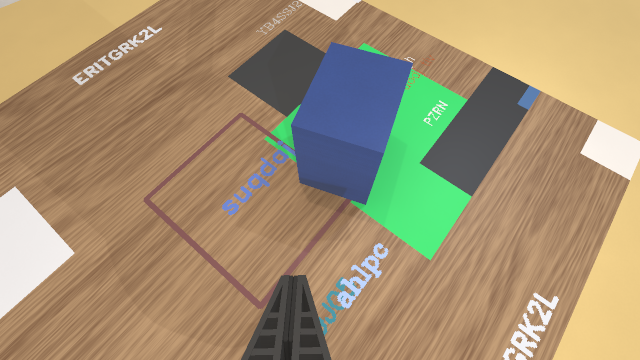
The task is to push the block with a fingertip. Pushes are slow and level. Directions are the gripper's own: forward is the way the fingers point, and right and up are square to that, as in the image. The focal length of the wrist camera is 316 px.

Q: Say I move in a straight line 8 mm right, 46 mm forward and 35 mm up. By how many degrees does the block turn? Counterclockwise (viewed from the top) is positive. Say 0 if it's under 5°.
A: -11

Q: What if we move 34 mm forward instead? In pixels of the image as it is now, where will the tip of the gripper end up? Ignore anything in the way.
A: [298, 234]

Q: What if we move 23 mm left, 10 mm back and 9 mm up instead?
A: [222, 295]

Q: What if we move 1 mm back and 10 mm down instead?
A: [295, 310]

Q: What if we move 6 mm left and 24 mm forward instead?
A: [284, 249]

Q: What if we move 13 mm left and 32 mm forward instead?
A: [271, 238]
